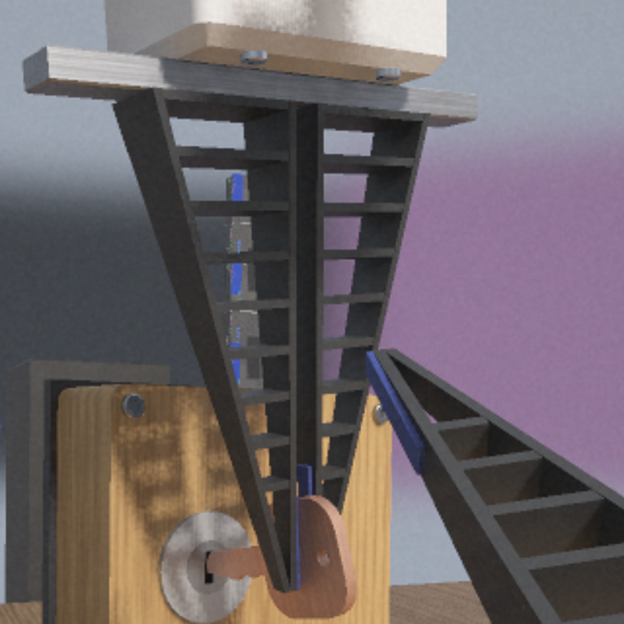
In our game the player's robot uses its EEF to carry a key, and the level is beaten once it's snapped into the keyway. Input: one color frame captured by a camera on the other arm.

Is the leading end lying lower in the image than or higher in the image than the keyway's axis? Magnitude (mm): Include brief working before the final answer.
Leading end at [210, 567], keyway at [209, 567]
Gap along the axis ≈ 0.4 mm
Pushed straight in, it lands at [209, 567]
Its miss has a component of 0.4 px up in the image
Scale that way ≈ 3.93 px/mm
Offset = 0.4 / 3.93 = 0.1 mm
Answer: Higher, 0.1 mm
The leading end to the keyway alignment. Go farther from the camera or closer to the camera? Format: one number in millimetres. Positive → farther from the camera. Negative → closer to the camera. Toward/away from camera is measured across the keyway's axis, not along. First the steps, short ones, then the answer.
Leading end at [210, 567], keyway at [209, 567]
Gap along the axis ≈ 0.4 mm
Pushed straight in, it lands at [209, 567]
Its miss has a component of 0.2 px farther from the camera
Scale that way ≈ 3.18 px/mm
Offset = 0.2 / 3.18 = 0.1 mm
Answer: -0.1
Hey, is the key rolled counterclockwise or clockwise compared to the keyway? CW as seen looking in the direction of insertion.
Counterclockwise
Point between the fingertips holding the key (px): [300, 585]
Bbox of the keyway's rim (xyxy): [204, 550, 213, 584]
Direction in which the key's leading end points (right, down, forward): [-0.59, 0.16, 0.79]
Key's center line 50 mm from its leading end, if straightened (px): [343, 597]
